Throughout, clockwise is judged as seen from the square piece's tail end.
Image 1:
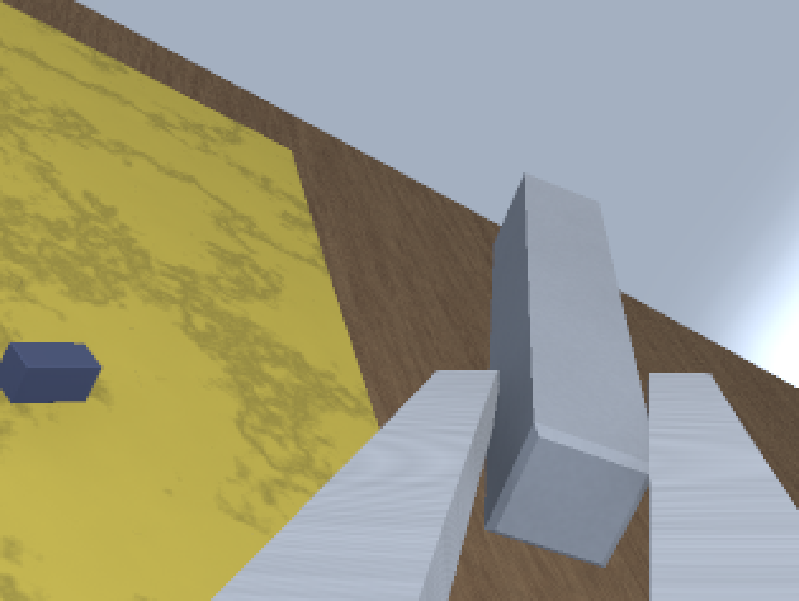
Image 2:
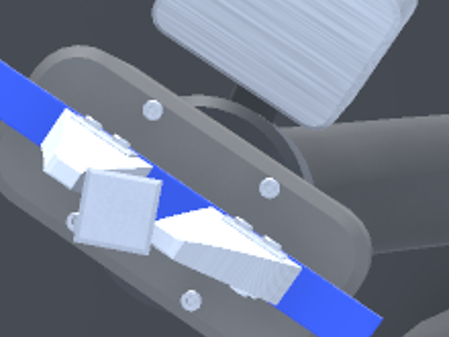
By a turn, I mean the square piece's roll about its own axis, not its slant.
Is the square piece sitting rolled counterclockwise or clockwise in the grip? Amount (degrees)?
24 degrees clockwise
